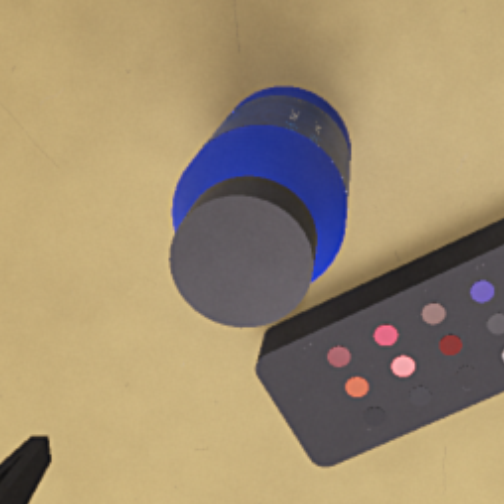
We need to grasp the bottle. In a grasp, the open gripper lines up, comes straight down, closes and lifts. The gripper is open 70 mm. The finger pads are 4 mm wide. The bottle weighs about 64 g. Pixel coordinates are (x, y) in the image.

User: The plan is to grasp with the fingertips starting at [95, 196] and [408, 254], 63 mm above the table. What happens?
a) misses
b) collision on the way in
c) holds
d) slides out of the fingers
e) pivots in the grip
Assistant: c
